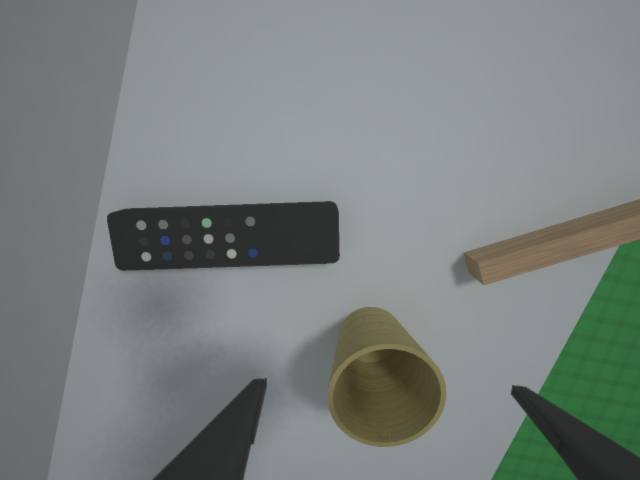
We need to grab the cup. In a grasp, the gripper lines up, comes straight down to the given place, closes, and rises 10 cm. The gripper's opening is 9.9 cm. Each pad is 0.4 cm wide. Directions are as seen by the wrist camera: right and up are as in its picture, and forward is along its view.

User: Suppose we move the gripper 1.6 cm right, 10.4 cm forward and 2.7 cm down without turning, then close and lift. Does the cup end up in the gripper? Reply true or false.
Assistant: true

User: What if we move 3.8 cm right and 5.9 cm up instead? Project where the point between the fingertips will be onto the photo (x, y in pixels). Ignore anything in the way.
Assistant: (484, 239)

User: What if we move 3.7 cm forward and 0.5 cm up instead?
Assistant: (375, 347)

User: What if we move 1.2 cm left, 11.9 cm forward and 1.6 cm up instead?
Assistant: (341, 298)

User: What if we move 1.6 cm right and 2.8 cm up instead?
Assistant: (430, 317)

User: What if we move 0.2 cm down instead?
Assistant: (389, 392)

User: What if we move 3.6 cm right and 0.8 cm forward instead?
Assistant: (469, 378)

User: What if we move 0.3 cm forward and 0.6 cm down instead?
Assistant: (387, 397)
